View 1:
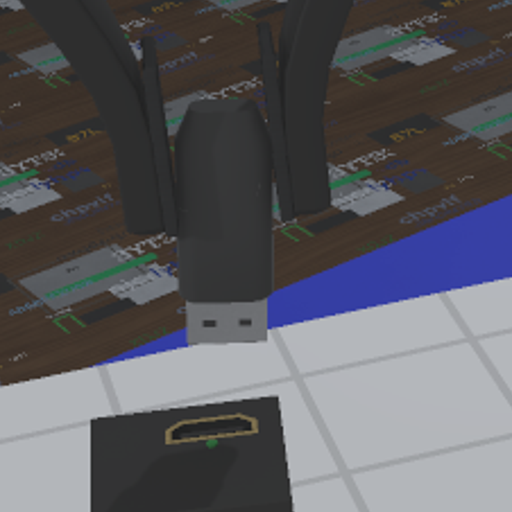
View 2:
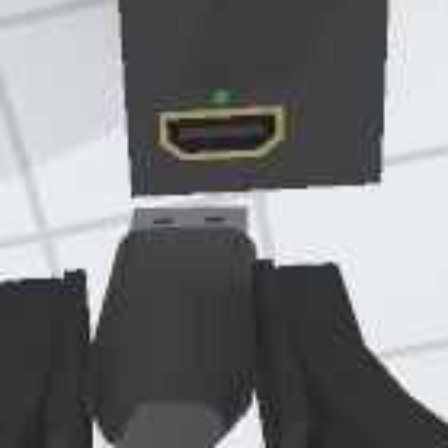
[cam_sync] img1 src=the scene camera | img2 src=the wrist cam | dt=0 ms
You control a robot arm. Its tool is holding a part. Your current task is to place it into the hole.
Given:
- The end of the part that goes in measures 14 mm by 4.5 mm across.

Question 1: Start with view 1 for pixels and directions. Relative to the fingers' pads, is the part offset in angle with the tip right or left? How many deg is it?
6° left

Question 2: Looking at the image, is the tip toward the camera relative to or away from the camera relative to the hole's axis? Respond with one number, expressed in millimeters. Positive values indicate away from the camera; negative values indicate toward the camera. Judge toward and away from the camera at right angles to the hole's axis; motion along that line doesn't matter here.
+6.0

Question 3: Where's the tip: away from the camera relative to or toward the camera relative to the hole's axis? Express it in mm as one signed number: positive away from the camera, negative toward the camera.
+6.0

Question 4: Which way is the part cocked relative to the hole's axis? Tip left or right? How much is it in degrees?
6° left
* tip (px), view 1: (226, 337)
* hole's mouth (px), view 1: (211, 428)
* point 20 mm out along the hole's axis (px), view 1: (197, 331)
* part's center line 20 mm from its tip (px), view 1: (225, 237)
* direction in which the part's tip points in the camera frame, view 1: [0.01, 0.88, 0.47]
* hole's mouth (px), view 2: (221, 134)
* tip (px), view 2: (191, 222)
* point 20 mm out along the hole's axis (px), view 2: (232, 192)
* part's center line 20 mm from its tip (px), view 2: (180, 298)
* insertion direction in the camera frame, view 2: [0.01, -0.48, 0.88]
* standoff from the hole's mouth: 14.4 mm
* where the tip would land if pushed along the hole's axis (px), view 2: (187, 178)
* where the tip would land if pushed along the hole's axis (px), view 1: (236, 406)

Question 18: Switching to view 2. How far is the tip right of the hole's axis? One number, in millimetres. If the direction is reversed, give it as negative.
-5.4

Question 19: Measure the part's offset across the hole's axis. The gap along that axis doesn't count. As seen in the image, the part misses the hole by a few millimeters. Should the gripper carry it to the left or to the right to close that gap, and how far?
To the right, 5.4 mm
